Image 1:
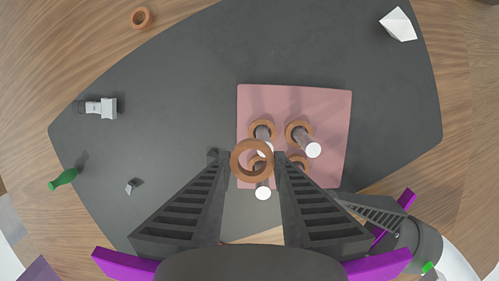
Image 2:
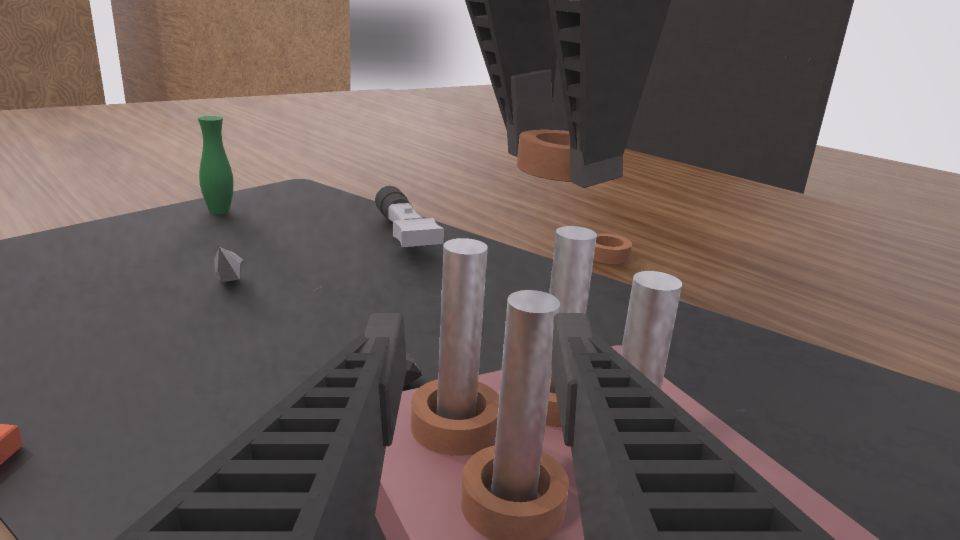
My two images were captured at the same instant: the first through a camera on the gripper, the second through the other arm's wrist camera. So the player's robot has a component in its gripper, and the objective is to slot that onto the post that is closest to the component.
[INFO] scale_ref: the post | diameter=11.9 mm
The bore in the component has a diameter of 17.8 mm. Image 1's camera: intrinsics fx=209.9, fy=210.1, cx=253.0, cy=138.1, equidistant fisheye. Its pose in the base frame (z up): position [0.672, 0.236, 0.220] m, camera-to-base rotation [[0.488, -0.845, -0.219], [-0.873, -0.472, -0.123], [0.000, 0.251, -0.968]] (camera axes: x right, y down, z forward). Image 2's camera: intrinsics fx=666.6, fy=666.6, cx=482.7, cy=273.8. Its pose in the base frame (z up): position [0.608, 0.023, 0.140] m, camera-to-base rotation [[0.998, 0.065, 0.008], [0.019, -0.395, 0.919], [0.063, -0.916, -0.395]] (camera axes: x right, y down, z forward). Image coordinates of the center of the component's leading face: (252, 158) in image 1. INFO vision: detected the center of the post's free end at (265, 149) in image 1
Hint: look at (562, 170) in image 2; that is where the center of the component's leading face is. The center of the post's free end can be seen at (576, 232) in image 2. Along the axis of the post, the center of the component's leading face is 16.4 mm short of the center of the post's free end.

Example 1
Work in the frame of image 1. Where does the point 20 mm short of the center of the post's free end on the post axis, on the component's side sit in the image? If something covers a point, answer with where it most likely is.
(266, 158)

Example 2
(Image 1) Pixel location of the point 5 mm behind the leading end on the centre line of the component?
(252, 160)

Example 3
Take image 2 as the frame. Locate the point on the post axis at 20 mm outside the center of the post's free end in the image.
(584, 165)

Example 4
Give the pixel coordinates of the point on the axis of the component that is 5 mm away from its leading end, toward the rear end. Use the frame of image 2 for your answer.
(564, 153)

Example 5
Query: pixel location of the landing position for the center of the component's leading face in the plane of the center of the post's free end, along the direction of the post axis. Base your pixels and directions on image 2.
(556, 223)

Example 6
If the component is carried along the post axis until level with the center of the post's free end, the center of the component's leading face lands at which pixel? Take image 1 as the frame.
(252, 150)

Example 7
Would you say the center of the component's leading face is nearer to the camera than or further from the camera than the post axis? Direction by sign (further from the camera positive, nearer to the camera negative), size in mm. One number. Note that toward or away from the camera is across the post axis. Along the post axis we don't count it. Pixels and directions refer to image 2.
6.9

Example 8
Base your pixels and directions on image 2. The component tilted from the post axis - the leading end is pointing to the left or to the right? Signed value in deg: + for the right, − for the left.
-1

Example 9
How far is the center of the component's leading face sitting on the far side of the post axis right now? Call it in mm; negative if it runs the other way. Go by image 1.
0.0
